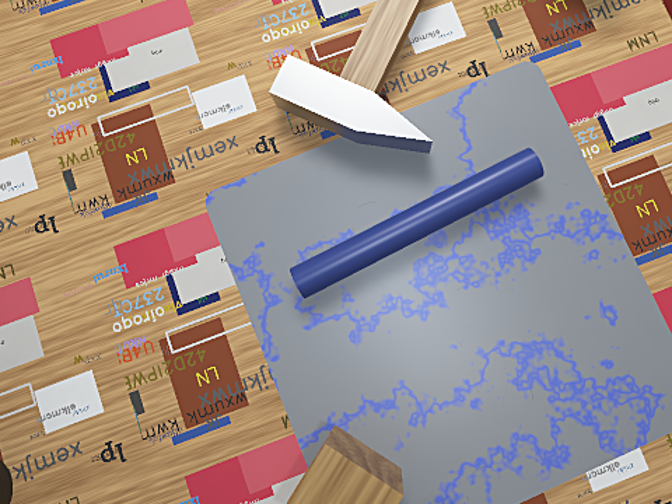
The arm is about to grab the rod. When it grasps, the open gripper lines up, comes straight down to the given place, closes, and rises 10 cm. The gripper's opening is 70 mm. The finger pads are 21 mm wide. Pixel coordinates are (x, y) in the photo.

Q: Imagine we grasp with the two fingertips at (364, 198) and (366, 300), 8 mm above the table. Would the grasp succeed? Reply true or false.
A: true
